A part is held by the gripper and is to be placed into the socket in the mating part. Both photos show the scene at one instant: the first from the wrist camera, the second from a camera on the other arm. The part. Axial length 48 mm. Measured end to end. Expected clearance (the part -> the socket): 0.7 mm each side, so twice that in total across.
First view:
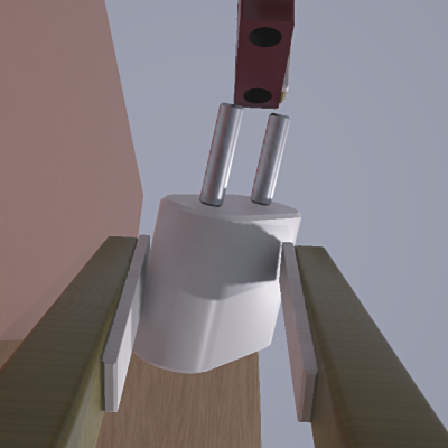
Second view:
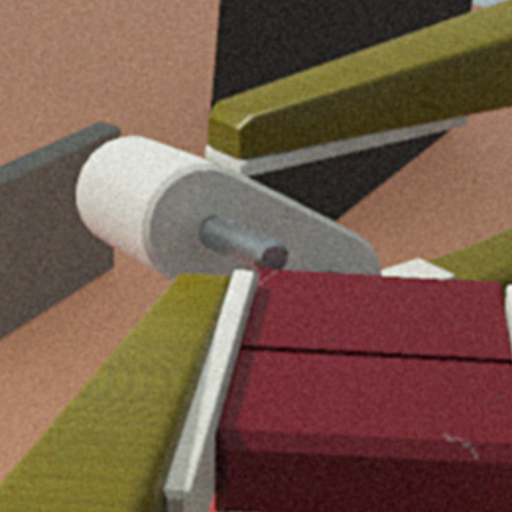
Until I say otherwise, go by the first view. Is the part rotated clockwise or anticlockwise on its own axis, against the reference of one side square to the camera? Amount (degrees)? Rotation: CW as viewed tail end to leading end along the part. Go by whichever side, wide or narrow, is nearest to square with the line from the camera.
29 degrees anticlockwise

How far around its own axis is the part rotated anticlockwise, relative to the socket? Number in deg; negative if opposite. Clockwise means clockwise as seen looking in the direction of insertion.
+29

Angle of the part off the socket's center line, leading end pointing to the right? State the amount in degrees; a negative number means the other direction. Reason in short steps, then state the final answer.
Leading end at [257, 109]
30 mm back along its center line: [223, 261]
If it were straight, that would be at [253, 261]
The difference has a component of 31.8 px to the left
At about 5.45 px/mm, that's 31.8 / 5.45 = 5.8 mm
Its tail end leans asin(5.8 / 30) = 11° that way, so its leading end points to the right
Answer: +11

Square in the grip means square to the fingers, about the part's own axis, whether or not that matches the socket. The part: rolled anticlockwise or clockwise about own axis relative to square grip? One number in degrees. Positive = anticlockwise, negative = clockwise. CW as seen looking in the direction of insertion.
+32

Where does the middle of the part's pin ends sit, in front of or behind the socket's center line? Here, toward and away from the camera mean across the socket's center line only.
Behind

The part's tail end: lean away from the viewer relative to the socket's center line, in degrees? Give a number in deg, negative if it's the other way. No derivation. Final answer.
+31

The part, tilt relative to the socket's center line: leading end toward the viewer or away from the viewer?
Toward

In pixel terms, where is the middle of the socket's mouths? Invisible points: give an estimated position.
[261, 68]

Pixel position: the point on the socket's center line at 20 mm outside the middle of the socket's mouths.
[258, 166]

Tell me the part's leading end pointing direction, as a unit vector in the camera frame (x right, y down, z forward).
[0.21, -0.96, -0.17]

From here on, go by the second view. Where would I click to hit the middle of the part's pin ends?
[336, 289]

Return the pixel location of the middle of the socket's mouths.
[379, 310]

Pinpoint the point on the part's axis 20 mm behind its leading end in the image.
[266, 256]

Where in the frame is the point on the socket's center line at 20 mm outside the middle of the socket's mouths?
[382, 246]

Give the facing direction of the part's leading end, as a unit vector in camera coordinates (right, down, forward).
[0.51, 0.19, -0.84]

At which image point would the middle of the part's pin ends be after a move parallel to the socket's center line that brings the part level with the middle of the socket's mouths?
[333, 308]

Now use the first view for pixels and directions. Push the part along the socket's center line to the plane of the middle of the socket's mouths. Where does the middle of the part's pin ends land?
[258, 84]

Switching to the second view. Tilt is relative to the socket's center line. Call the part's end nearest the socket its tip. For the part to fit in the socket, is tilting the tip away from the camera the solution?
Yes

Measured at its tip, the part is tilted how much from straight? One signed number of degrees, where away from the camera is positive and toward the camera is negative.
-12°
